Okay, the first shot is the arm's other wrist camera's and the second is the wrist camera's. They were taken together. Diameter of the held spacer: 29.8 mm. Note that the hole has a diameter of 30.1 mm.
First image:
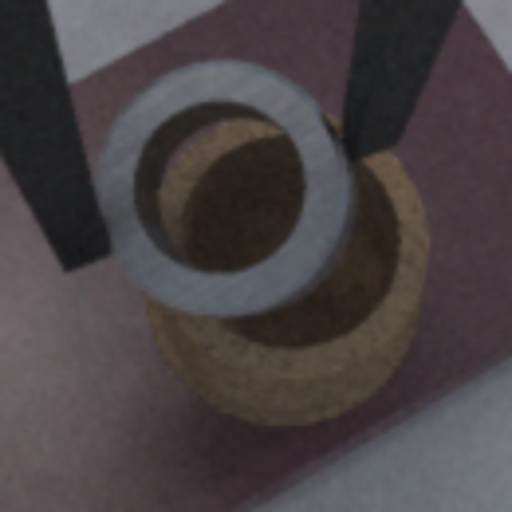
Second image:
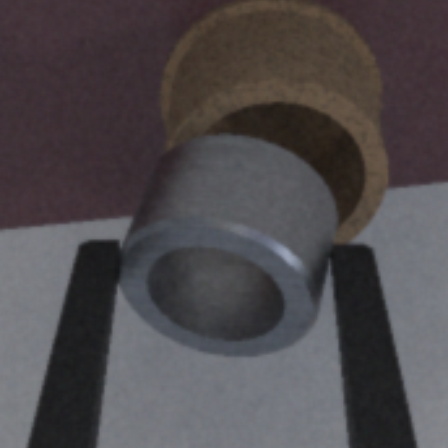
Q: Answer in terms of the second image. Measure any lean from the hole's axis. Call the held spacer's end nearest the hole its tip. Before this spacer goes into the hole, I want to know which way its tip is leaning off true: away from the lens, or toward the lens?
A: Toward the lens
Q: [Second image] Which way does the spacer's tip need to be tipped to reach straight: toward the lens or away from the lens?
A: Away from the lens, by 9°.
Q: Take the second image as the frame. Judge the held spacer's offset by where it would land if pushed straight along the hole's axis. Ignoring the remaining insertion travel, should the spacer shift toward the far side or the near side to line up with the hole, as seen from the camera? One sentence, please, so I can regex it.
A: It should shift toward the far side.
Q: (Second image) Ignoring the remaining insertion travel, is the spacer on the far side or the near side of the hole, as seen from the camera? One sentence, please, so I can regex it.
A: It is on the near side.
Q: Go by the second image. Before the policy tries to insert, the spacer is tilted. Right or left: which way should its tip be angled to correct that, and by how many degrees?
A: Left, 12 degrees
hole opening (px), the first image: (289, 239)
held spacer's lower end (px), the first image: (238, 198)
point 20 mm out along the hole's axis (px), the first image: (296, 195)
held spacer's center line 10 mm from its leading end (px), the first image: (228, 192)
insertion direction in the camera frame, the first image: [0.00, 0.22, 0.98]
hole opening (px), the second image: (275, 180)
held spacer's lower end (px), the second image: (241, 208)
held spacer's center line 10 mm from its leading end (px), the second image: (227, 256)
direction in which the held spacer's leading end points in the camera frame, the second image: [0.23, -0.66, 0.72]
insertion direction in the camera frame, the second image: [0.02, -0.55, 0.84]
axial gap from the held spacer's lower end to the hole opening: 13.8 mm
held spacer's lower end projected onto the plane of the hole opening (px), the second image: (240, 159)
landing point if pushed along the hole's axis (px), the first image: (237, 228)
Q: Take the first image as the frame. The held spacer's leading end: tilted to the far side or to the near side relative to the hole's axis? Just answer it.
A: far side
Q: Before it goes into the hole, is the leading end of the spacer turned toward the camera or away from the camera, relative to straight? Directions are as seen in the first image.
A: away
